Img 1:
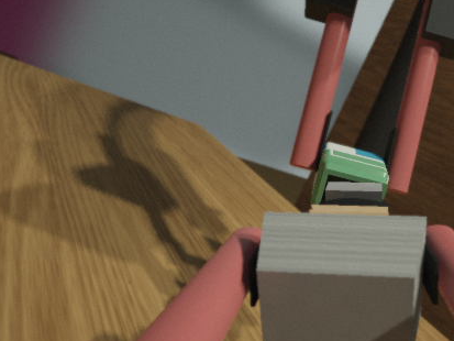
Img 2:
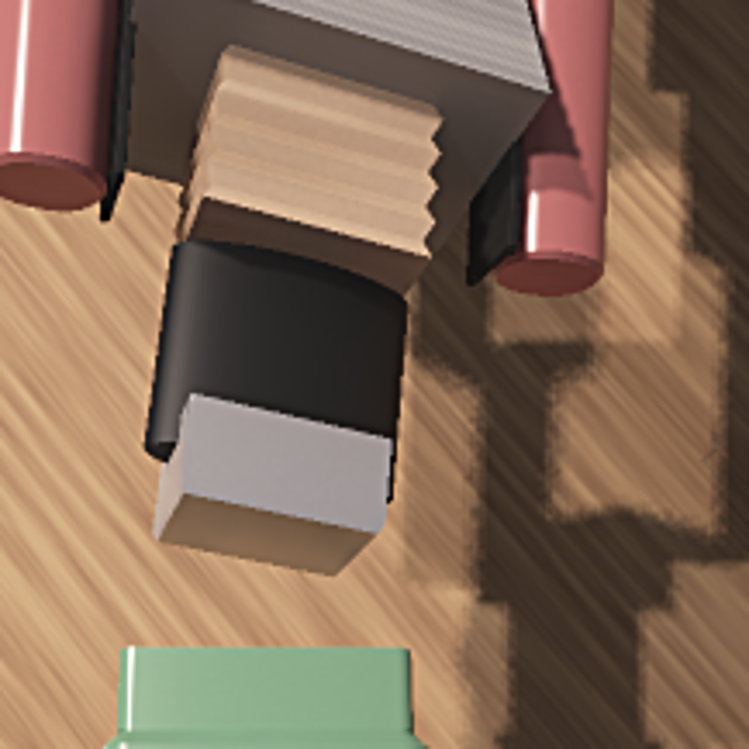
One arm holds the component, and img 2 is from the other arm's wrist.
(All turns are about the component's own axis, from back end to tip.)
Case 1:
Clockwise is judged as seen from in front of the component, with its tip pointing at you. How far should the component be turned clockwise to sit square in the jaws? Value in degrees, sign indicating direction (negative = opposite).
0

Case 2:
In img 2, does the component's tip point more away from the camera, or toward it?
toward

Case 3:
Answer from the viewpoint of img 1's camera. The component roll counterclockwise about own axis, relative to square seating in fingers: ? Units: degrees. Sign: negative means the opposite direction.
0
